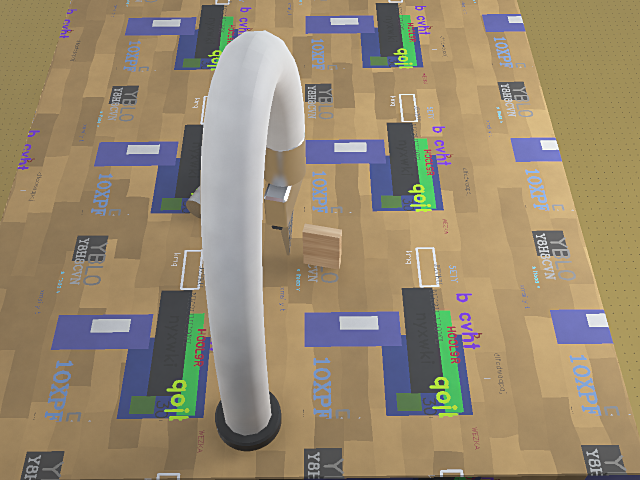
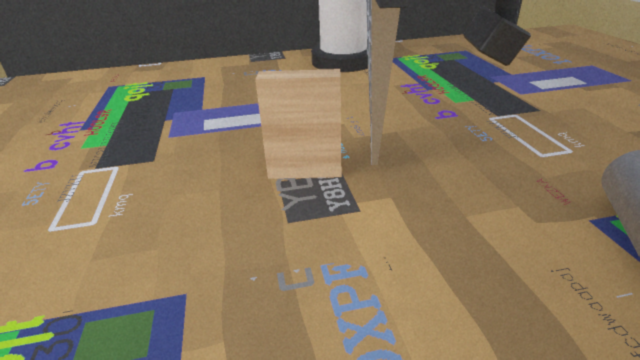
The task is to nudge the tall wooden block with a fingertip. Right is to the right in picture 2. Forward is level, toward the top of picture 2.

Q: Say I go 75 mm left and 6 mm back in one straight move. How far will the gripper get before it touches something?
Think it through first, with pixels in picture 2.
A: Path of the gripper's tip: (374, 163) to (277, 170)
Height above the table: 7 mm to 7 mm
After 21 mm, a finger hits the tall wooden block at (340, 75).
Answer: About 21 mm
